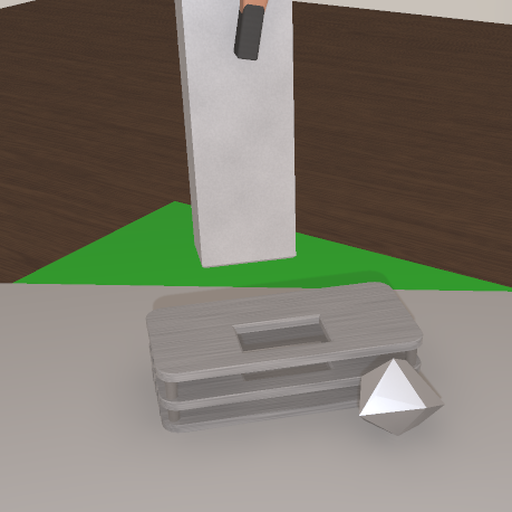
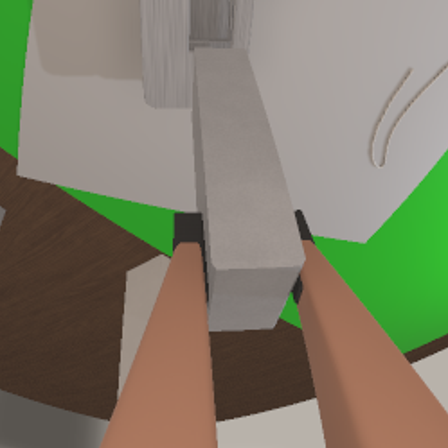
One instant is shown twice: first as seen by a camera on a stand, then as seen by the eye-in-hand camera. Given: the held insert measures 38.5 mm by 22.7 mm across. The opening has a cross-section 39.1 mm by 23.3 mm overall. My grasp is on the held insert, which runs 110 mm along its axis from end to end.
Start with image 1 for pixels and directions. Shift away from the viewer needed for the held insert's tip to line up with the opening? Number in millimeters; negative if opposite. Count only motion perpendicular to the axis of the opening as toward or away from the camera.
2.9
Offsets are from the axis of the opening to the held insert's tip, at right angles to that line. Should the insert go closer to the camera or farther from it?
Farther
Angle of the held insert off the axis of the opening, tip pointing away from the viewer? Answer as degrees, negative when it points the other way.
0
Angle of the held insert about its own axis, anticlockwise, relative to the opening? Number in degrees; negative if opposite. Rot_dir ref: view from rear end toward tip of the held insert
0
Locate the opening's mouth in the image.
(282, 333)
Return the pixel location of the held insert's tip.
(244, 252)
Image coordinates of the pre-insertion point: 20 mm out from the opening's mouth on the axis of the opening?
(281, 292)
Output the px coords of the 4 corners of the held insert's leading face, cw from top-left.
(197, 247), (281, 237), (292, 257), (205, 268)
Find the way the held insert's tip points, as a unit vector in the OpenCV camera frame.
[0.03, 0.83, 0.56]
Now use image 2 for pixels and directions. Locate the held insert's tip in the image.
(217, 83)
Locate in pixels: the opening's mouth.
(211, 20)
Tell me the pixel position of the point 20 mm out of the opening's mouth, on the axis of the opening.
(214, 35)
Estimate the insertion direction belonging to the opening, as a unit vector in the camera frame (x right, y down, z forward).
[0.00, -0.65, 0.76]
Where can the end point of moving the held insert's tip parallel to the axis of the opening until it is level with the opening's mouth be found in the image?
(210, 45)
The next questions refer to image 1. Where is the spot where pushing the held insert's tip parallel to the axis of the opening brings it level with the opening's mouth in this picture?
(248, 337)
